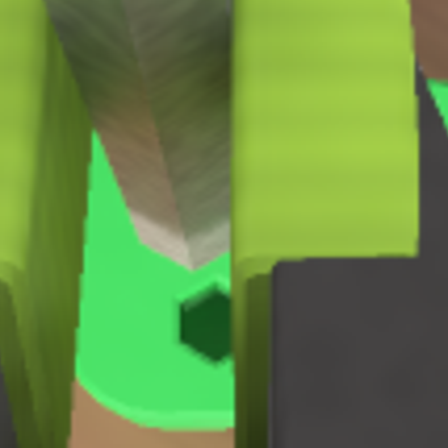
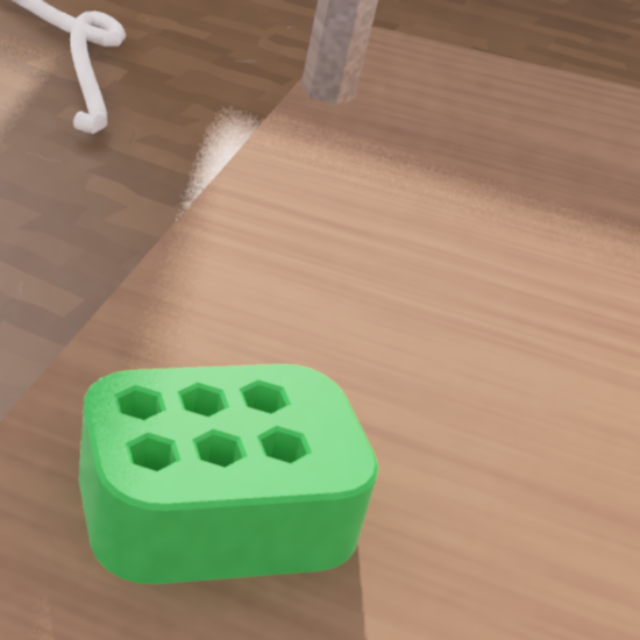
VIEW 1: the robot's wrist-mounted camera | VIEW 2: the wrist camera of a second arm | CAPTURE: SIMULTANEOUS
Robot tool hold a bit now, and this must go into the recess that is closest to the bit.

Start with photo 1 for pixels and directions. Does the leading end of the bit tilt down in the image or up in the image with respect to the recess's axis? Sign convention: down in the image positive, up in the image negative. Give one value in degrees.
+1
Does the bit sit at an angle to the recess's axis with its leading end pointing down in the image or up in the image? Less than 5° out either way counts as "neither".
neither
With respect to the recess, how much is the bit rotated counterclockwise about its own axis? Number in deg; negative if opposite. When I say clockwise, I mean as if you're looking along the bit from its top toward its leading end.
0
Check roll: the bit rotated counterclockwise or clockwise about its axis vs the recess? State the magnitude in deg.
0°
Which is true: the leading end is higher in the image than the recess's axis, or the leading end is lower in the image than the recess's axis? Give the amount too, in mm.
Higher, 0.7 mm
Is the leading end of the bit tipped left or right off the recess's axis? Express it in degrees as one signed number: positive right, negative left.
0
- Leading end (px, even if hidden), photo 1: [193, 214]
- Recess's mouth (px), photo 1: [216, 320]
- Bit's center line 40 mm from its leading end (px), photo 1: [158, 53]
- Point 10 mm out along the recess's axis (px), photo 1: [213, 309]
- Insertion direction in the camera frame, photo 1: [-0.06, 0.22, 0.97]
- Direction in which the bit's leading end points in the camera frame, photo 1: [-0.06, 0.25, 0.97]
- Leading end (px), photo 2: [327, 94]
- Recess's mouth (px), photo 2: [264, 396]
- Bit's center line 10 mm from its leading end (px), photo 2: [340, 34]
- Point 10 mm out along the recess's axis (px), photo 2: [273, 355]
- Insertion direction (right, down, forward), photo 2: [-0.09, 0.80, 0.59]
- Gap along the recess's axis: 62.4 mm
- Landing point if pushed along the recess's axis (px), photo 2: [265, 398]
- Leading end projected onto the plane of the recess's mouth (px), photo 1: [216, 314]
